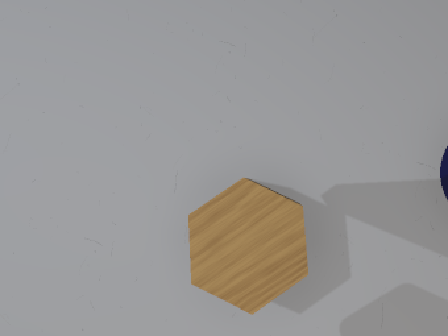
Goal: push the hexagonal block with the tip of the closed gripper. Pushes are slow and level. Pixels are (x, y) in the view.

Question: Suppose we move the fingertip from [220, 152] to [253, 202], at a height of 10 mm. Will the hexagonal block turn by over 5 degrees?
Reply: Yes.
